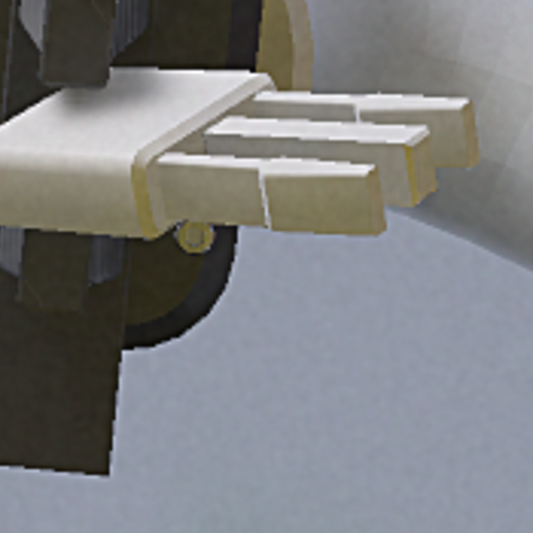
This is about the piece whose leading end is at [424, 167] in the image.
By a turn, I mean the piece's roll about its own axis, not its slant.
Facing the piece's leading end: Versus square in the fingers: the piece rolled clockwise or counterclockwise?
counterclockwise
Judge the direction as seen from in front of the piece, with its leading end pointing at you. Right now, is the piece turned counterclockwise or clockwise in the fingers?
counterclockwise
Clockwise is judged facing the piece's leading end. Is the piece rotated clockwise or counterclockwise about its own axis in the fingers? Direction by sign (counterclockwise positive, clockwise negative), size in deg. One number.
20
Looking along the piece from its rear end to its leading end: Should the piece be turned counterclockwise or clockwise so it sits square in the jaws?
counterclockwise
